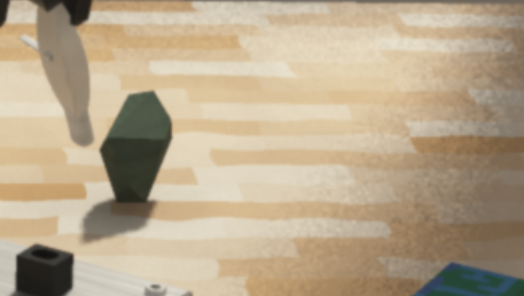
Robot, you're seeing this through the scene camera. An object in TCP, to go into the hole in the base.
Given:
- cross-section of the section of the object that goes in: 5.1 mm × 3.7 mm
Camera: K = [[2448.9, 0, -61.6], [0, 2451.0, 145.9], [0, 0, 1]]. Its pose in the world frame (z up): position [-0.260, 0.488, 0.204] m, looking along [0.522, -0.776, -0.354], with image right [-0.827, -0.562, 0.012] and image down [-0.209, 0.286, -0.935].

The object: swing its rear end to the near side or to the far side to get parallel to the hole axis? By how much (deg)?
far side, 23 degrees
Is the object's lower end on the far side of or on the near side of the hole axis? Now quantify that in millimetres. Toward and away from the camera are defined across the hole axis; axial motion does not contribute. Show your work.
Tip at (83, 139), hole at (45, 254)
Gap along the axis ≈ 25.8 mm
Pushed straight in, it lands at (78, 262)
Its miss has a component of 7.0 px to the near side
Scale that way ≈ 2.02 px/mm
Offset = 7.0 / 2.02 = 3.5 mm
Final answer: near side, 3.5 mm
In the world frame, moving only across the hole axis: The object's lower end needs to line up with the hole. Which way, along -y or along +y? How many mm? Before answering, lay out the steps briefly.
Move right ≈ -6.6 mm, along [-0.86, -0.51, 0.00]
Move to the far side ≈ 3.5 mm, along [0.51, -0.86, 0.00]
y: -6.6 × -0.51 + 3.5 × -0.86 = 0.4 mm
Final answer: +y, 0.4 mm
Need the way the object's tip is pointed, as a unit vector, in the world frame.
[0.02, -0.43, -0.90]
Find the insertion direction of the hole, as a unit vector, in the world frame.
[0.00, 0.00, -1.00]
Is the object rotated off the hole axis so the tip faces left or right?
right
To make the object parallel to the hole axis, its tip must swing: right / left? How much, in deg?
left, 12 degrees
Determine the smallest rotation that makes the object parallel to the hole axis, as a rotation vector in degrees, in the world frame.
[26, 1, 0]
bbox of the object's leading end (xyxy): [71, 130, 95, 147]
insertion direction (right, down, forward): [-0.01, 0.94, 0.35]
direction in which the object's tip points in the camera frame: [0.21, 0.71, 0.67]
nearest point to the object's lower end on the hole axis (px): (48, 131)
